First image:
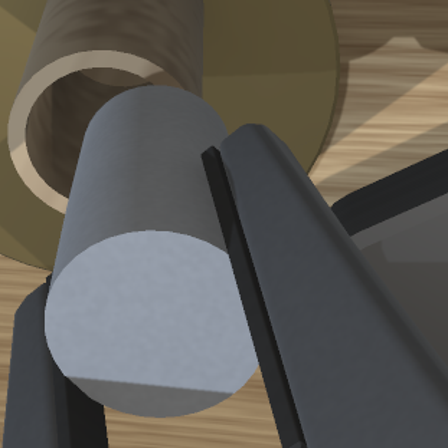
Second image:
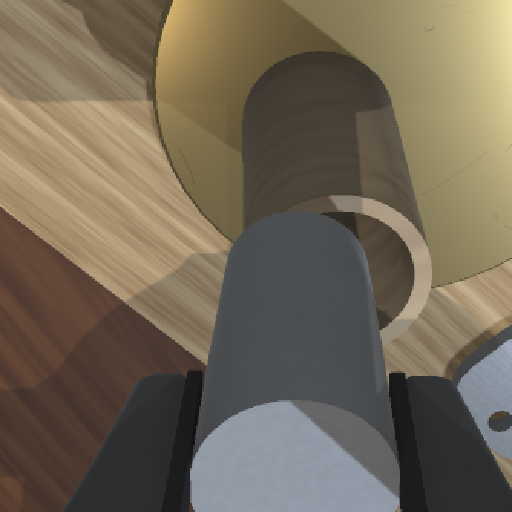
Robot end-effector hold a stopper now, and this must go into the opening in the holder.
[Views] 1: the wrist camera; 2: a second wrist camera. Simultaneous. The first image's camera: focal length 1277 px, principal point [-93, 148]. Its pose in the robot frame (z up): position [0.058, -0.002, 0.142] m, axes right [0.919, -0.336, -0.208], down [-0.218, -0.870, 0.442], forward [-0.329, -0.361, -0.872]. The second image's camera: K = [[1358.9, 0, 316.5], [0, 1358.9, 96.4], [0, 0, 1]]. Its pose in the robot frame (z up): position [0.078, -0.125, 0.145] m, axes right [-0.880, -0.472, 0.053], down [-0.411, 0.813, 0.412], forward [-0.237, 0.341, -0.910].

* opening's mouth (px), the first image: [103, 139]
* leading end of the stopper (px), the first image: [155, 152]
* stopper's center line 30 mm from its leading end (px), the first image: [154, 302]
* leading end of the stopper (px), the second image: [297, 273]
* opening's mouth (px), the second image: [338, 278]
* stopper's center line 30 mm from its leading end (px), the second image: [295, 456]
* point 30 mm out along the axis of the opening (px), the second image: [360, 455]
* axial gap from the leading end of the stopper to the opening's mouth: 4 mm
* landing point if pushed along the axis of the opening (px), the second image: [295, 252]
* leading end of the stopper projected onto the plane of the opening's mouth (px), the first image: [157, 134]
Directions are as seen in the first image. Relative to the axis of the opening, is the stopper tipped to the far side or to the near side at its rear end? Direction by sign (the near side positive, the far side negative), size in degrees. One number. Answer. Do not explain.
2
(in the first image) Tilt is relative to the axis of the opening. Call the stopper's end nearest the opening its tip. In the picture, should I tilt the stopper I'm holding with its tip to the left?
No
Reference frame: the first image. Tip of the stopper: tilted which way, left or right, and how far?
2° to the left
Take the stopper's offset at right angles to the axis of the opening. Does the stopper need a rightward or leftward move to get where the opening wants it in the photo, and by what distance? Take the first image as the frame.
Leftward, 6 mm
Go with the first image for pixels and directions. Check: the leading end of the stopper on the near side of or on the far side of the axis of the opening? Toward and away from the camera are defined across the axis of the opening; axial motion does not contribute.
near side
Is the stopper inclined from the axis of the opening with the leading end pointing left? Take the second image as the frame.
no
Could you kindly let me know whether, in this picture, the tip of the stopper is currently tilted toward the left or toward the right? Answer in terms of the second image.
The tip is tilted toward the right.
